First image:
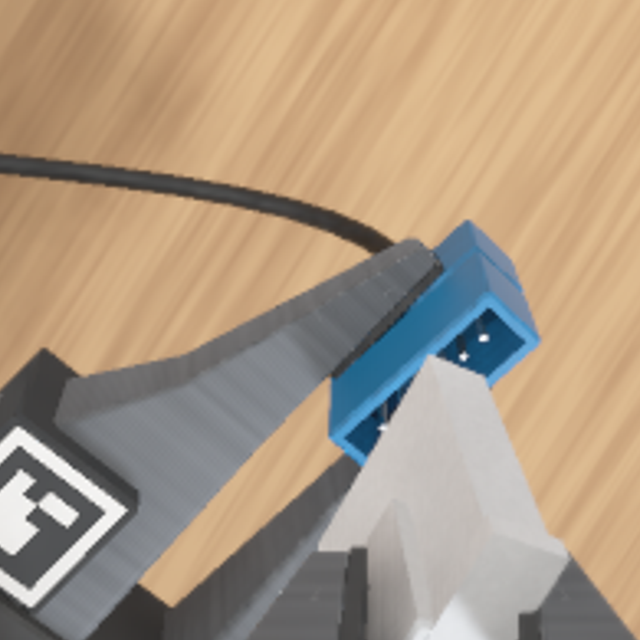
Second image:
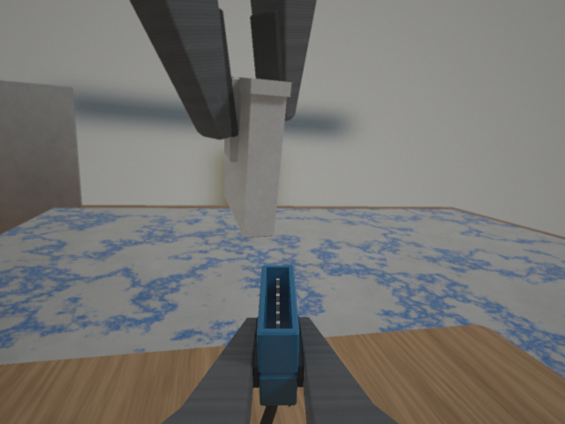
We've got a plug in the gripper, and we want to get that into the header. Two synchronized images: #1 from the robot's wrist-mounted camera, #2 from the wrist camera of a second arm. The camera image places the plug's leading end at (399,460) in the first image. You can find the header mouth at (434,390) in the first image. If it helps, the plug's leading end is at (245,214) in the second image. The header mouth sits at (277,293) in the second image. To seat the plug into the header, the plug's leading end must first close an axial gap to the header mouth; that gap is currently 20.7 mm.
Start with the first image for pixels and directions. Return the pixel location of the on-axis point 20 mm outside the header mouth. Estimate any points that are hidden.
(450,497)
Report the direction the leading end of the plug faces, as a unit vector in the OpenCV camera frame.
[-0.18, -0.35, 0.92]
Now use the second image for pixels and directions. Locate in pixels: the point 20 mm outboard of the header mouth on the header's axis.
(277,216)
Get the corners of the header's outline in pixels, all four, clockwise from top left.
(266,267), (289,267), (292,328), (263,328)
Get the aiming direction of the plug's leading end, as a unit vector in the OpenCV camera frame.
[-0.09, 0.92, 0.38]
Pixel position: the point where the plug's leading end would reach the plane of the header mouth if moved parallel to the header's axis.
(249,294)
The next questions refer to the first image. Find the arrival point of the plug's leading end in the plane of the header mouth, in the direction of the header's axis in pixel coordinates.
(390,353)
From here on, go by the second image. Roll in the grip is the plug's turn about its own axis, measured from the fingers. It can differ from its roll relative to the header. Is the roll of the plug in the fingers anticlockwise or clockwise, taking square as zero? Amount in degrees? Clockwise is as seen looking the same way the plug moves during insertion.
29° clockwise
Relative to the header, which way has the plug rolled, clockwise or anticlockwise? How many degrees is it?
18° anticlockwise
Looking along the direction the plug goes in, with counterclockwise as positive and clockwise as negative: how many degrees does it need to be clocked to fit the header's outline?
-18°
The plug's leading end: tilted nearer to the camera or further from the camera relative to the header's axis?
Nearer
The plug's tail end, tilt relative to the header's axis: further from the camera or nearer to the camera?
Further
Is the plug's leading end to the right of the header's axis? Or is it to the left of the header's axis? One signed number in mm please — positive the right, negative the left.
-6.5
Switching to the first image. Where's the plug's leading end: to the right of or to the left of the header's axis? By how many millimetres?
4.2 mm left
